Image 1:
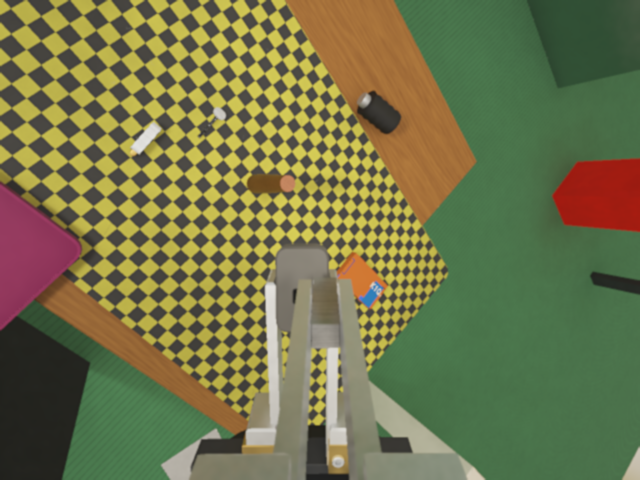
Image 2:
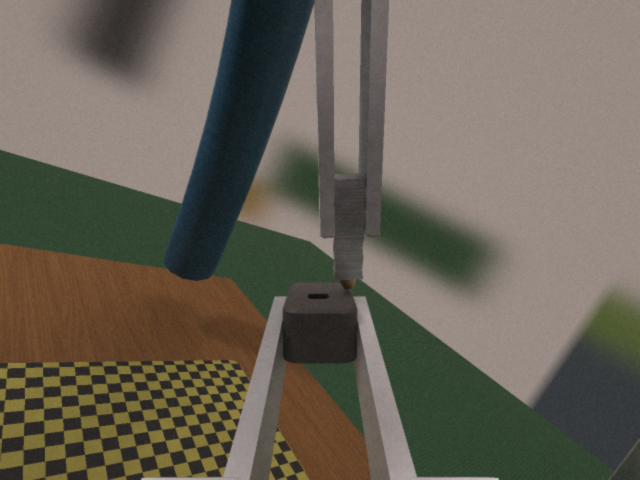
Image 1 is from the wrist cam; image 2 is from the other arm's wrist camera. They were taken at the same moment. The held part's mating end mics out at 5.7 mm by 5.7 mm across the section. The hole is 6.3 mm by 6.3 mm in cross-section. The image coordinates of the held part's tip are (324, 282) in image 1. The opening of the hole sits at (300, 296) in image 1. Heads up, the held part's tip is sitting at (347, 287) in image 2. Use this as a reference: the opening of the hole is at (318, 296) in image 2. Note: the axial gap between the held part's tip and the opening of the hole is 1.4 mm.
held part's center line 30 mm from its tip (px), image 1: (325, 321)
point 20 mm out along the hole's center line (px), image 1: (298, 309)
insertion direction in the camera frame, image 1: [-0.02, -0.07, 1.00]
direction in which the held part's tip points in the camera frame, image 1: [0.01, -0.32, 0.95]
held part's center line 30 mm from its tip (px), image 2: (347, 204)
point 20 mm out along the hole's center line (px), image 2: (318, 236)
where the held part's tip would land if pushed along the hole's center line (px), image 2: (347, 291)
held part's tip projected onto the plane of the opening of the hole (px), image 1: (324, 281)
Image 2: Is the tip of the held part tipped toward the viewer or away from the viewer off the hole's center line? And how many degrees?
away, 15°
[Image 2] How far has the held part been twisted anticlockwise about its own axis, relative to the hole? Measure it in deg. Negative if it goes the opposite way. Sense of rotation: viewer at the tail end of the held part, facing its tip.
+1
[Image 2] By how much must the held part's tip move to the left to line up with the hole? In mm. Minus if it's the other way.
+9.9
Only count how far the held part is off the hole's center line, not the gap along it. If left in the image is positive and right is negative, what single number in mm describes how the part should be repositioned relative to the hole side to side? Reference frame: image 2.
+9.9 mm
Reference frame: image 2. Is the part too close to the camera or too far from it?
Too far
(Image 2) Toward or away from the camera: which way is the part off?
Away from the camera
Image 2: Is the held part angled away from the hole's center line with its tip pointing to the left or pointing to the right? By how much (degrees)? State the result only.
right, 1°
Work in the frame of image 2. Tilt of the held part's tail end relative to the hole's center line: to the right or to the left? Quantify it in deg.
left, 1°
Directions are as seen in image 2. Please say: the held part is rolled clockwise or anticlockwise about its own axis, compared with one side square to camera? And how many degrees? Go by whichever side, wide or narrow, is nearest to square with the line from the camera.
Unclear from this view: somewhere between 13° clockwise and 16° anticlockwise. A closer look or another angle would help.
